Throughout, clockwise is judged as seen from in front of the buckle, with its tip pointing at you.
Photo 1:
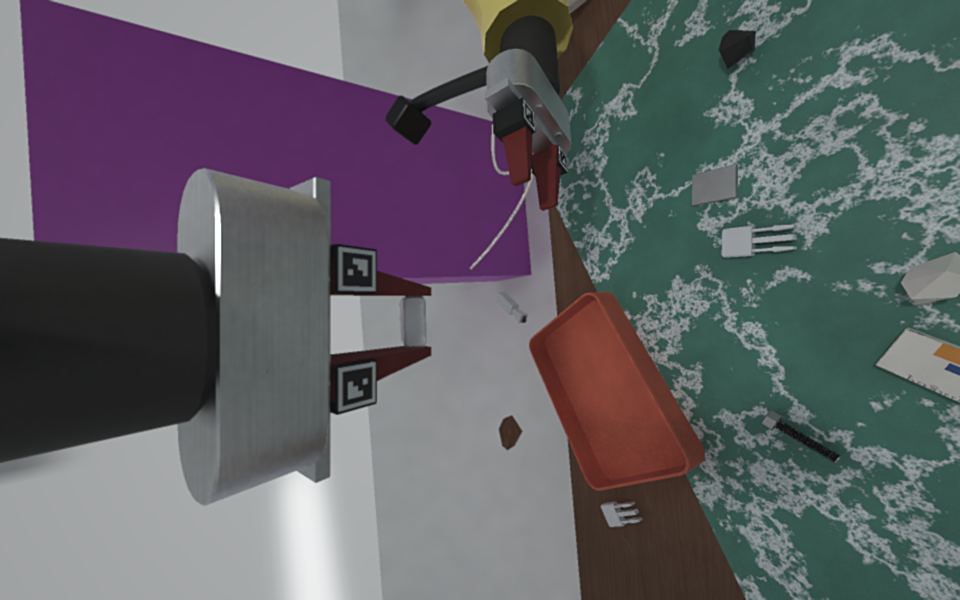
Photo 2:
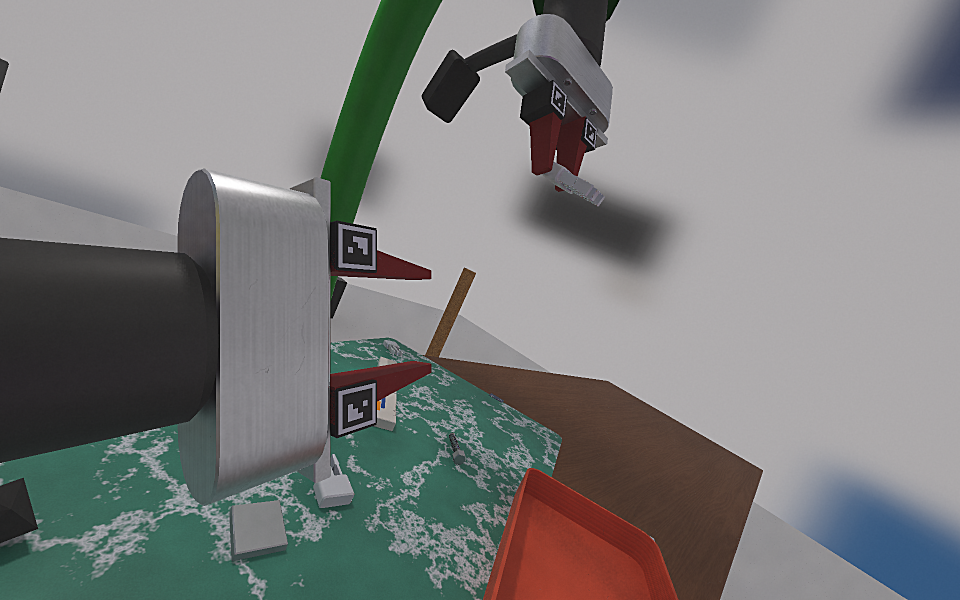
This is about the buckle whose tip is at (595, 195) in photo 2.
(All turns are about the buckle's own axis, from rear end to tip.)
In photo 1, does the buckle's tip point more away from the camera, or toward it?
Away
